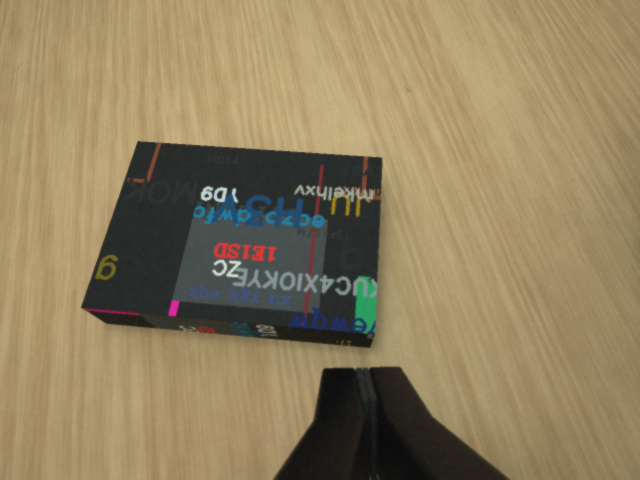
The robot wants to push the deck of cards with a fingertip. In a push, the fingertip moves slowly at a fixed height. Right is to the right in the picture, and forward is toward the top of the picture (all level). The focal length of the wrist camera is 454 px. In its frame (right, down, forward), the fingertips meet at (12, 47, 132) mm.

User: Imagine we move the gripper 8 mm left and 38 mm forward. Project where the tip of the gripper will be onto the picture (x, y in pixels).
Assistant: (332, 280)

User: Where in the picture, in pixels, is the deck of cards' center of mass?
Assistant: (247, 238)

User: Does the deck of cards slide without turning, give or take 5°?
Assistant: No.
